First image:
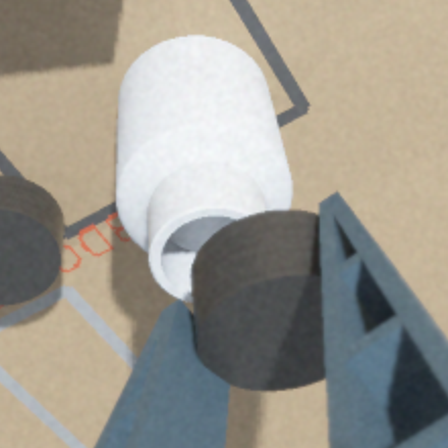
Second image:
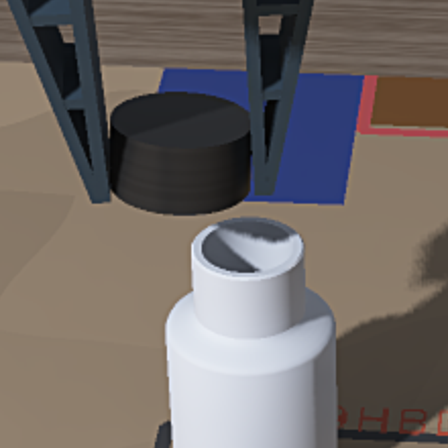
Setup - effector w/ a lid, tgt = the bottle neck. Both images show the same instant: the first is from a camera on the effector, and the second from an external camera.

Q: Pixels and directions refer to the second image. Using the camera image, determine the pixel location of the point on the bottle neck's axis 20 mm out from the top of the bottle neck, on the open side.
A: [244, 165]

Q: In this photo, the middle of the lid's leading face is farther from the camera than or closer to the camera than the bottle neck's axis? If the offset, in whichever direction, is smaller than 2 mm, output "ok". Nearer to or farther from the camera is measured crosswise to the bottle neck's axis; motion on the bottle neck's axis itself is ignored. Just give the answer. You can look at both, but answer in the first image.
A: Closer

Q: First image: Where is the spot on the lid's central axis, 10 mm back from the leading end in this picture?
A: [282, 313]

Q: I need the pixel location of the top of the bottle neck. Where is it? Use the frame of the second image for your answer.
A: [247, 246]

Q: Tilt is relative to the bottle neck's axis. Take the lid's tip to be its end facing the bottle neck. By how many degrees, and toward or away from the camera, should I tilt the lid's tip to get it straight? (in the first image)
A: 9 degrees, away from the camera.

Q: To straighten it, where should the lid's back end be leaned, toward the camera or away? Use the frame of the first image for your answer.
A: It should be leaned toward the camera.

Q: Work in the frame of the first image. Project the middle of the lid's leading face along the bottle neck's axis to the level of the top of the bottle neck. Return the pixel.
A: [263, 213]

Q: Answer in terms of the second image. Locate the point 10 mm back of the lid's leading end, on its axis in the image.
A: [181, 141]

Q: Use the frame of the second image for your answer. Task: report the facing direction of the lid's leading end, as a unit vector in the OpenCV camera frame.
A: [-0.06, 0.86, 0.50]

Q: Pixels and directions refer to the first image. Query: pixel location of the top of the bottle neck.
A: [212, 257]

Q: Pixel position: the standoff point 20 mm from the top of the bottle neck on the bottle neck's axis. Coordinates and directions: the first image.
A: [220, 328]

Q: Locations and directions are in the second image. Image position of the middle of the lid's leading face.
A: [180, 186]

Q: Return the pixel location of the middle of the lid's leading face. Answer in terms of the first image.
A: [274, 269]

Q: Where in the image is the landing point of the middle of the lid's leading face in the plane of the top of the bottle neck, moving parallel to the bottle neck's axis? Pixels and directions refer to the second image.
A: [184, 253]
